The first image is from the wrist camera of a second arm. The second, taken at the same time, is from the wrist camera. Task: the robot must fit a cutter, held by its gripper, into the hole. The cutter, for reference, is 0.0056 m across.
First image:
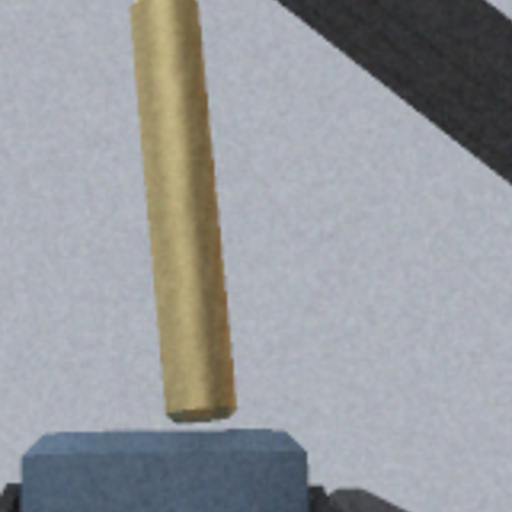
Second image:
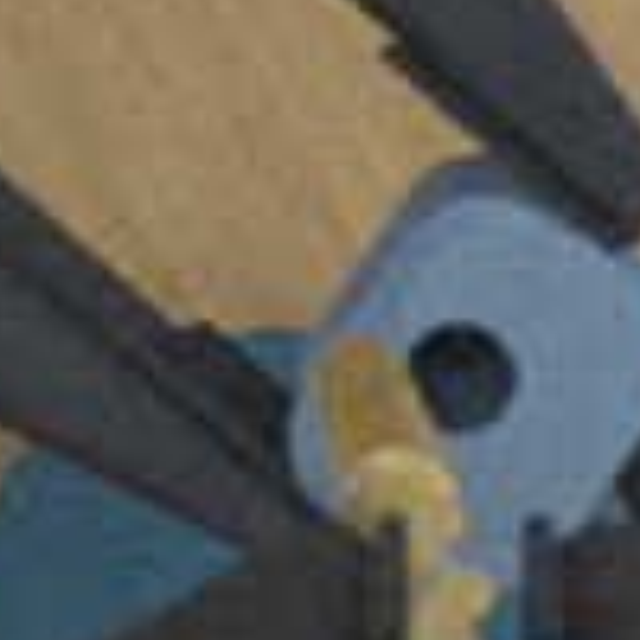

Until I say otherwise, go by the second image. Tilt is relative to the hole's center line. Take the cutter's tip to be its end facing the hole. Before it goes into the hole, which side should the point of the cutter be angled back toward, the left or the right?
It should be angled back toward the right.

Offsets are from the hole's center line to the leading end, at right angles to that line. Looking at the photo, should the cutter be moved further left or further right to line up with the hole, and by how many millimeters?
Further right, 6.1 mm

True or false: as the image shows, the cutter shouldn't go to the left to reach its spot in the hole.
True
